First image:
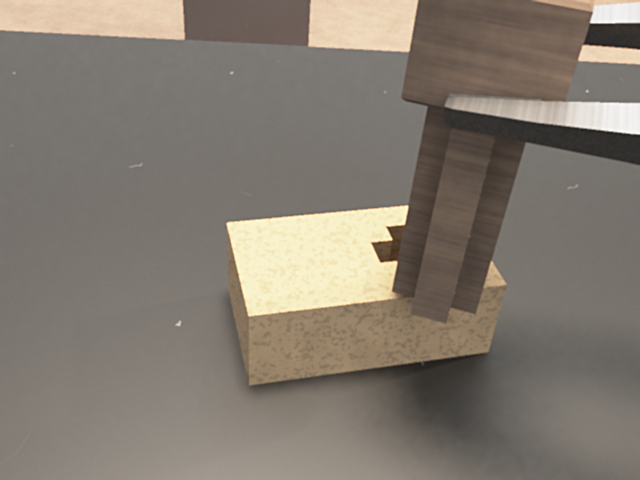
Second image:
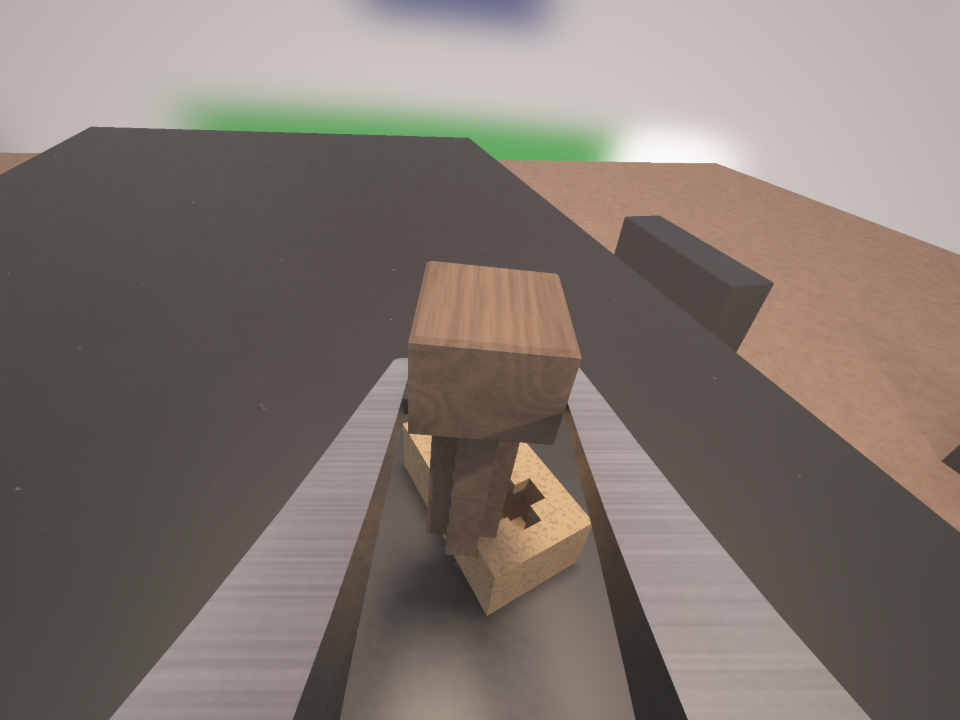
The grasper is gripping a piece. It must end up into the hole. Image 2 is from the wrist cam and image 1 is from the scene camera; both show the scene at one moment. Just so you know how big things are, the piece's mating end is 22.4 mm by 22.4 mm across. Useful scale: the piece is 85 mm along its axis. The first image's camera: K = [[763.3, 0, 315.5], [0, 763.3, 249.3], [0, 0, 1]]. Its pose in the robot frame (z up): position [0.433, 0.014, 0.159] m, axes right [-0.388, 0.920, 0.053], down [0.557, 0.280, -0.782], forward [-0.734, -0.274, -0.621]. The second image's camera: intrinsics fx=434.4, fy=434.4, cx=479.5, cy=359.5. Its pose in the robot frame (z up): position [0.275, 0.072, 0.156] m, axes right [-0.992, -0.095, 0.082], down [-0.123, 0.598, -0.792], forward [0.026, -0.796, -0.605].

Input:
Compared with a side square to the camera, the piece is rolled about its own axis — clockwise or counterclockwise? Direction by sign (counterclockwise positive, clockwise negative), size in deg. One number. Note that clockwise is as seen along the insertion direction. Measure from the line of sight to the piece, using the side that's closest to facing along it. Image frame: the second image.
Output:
6
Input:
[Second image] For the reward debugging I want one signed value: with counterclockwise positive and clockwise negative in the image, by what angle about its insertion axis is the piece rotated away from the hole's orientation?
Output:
-31°
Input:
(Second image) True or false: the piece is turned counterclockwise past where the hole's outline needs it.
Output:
False
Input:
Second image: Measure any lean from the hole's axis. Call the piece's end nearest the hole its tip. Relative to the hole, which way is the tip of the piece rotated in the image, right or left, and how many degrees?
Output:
Left, 2 degrees
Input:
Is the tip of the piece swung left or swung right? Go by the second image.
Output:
It's swung left.
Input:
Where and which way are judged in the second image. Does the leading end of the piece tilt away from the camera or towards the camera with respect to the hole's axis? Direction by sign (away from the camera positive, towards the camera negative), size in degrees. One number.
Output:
1
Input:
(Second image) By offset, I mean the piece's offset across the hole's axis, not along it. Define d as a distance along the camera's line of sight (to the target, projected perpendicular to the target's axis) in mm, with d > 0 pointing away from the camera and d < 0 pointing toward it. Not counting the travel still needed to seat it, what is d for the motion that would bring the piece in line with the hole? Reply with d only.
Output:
12.1
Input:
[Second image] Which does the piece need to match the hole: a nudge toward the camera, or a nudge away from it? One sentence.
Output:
It needs a nudge away from the camera.
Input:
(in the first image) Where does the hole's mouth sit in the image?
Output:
(413, 248)
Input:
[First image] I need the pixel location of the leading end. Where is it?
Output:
(436, 292)
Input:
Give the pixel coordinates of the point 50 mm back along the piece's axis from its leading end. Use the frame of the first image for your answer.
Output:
(477, 123)
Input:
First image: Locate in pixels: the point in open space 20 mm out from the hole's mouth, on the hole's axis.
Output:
(423, 189)
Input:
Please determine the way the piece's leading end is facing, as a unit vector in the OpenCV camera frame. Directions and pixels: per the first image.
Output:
[-0.09, 0.79, 0.61]
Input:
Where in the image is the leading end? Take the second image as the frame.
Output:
(461, 522)
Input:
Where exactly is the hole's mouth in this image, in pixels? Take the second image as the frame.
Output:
(511, 500)
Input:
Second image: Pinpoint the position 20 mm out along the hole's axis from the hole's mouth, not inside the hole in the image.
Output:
(519, 463)
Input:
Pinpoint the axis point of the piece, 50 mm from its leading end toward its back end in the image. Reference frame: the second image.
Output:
(477, 417)
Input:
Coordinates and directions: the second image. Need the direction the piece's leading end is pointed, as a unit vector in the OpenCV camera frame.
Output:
[-0.11, 0.77, 0.63]
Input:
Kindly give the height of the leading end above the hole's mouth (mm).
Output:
0.6 mm
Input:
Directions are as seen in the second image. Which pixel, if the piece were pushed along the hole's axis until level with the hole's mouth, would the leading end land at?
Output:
(461, 523)
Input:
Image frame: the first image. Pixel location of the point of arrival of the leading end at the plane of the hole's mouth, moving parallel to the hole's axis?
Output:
(435, 293)
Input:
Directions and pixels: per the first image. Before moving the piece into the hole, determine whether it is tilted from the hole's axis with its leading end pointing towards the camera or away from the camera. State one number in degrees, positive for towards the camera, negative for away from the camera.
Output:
1
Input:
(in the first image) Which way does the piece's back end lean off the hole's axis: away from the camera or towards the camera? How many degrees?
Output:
away, 1°
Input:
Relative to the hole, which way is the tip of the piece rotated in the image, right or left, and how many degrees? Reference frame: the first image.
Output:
Left, 2 degrees
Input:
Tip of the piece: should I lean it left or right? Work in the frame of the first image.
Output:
Right.
